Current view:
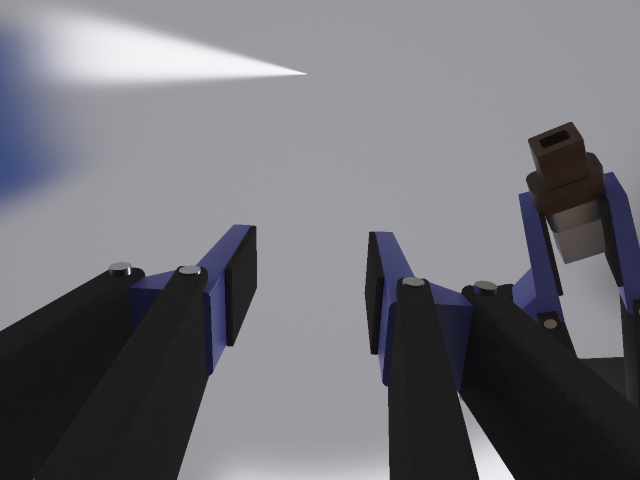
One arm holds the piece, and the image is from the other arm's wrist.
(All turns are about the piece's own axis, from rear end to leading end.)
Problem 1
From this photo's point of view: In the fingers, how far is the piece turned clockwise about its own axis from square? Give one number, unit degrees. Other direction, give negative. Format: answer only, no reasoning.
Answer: -8
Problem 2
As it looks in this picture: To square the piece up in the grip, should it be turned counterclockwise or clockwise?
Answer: clockwise
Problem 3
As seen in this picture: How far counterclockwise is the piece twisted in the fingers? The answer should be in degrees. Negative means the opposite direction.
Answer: +8
